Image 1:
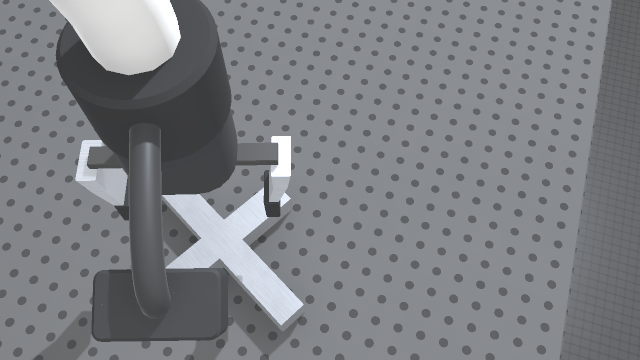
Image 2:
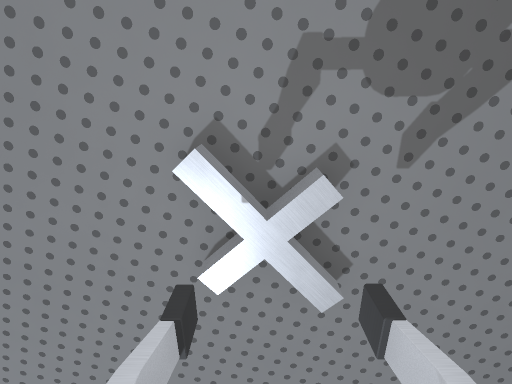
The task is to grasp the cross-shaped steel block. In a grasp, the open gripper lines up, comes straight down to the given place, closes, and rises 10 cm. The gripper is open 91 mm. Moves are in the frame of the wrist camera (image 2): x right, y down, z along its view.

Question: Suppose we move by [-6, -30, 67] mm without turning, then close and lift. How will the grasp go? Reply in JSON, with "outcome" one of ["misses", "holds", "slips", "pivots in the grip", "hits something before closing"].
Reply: {"outcome": "holds"}

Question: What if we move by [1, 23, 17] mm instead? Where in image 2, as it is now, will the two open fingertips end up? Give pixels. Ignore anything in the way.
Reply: [204, 328] and [351, 328]

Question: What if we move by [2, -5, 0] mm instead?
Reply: [199, 293] and [363, 293]
